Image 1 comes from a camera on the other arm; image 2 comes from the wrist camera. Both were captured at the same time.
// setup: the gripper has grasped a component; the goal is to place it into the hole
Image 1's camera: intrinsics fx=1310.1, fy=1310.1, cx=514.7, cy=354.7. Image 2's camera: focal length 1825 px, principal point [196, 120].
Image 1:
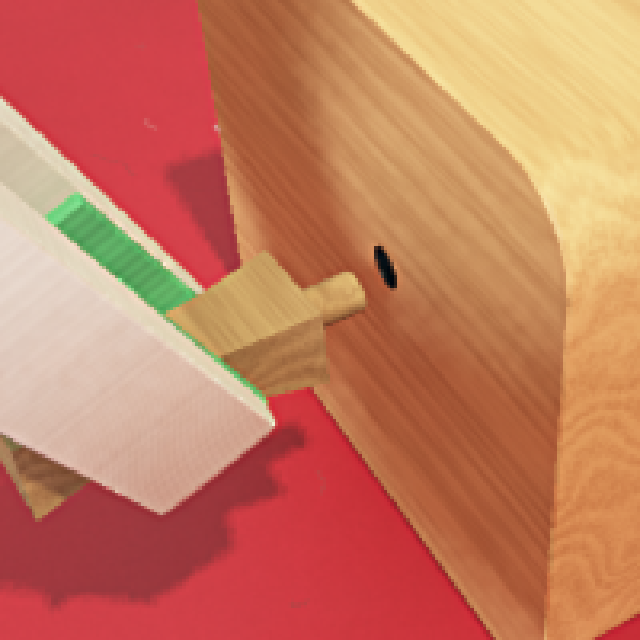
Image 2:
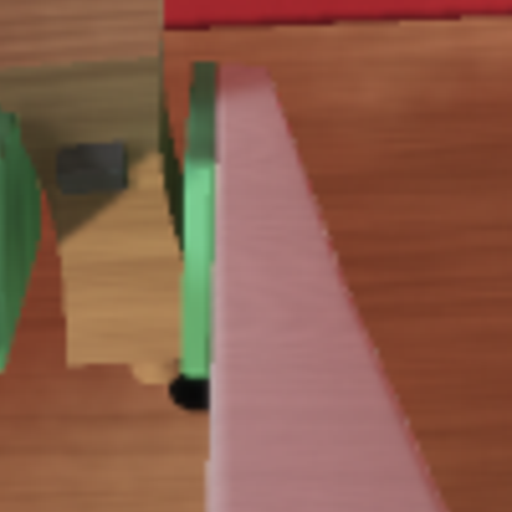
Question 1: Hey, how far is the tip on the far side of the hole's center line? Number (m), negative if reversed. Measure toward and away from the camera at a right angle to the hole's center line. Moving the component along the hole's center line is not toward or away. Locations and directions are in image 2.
-0.0011
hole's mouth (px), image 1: [385, 267]
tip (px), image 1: [355, 290]
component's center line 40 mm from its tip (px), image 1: [45, 427]
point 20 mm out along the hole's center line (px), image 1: [242, 324]
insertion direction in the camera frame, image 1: [0.84, -0.37, 0.40]
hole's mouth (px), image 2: [200, 386]
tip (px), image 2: [158, 362]
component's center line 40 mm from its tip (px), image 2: [83, 57]
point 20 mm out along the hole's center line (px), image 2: [182, 252]
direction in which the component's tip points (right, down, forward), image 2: [0.13, 0.69, 0.71]
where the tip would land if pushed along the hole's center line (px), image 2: [164, 400]
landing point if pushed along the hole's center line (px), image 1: [398, 273]
